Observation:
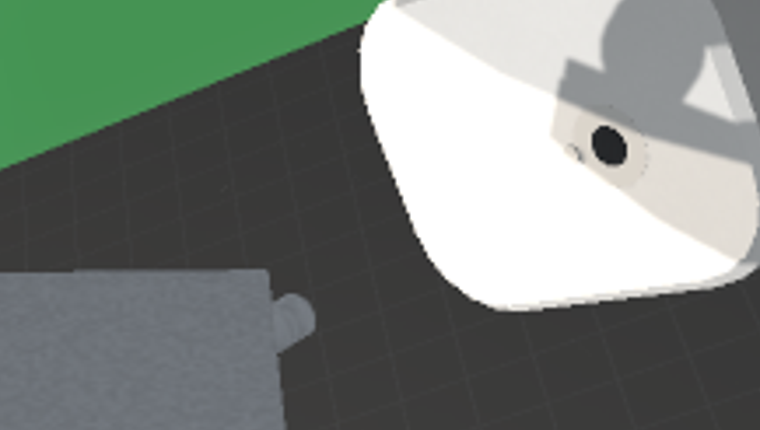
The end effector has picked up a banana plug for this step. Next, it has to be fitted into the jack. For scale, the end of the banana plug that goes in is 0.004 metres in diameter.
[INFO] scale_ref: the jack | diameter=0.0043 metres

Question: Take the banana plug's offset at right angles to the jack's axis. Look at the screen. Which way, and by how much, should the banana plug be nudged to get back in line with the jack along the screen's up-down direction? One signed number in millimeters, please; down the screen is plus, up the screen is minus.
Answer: +0.8 mm
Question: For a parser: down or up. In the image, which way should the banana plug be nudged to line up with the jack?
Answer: down
